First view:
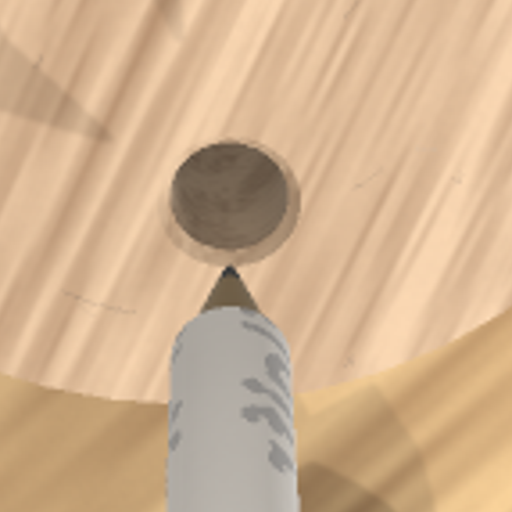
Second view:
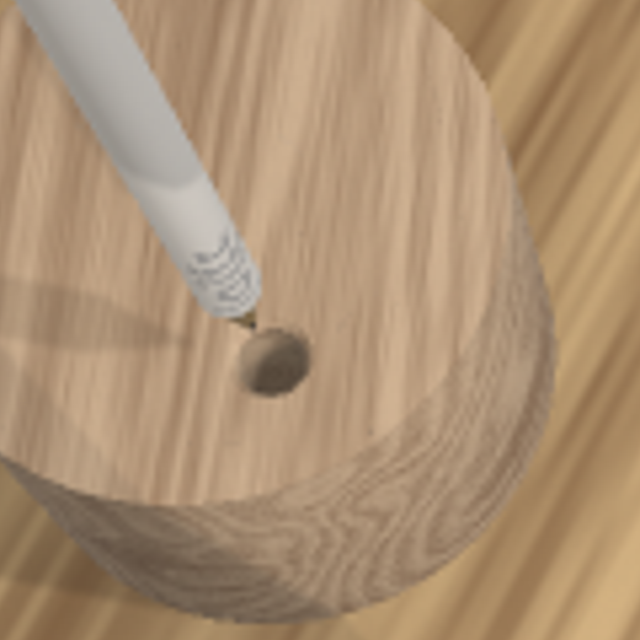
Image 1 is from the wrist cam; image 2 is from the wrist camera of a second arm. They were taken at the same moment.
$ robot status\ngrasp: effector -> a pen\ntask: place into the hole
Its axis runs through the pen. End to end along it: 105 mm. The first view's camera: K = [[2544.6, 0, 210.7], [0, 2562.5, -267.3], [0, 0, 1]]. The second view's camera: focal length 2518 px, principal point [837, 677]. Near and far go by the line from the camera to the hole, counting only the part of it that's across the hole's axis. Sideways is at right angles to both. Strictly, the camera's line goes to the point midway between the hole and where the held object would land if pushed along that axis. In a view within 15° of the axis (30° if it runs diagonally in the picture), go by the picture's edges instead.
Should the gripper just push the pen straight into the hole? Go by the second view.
Yes. It's lined up and straight, so slide it straight in.
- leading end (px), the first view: [229, 270]
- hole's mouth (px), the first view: [229, 202]
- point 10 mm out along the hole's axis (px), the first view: [229, 278]
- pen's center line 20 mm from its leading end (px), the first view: [231, 448]
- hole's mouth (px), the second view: [270, 358]
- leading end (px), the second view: [252, 328]
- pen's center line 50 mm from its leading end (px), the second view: [121, 99]
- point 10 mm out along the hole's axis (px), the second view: [249, 321]
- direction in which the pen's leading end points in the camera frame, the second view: [0.01, 0.28, 0.96]
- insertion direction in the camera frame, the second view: [0.01, 0.27, 0.96]
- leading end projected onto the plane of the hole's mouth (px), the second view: [270, 360]
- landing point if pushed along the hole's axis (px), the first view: [229, 205]
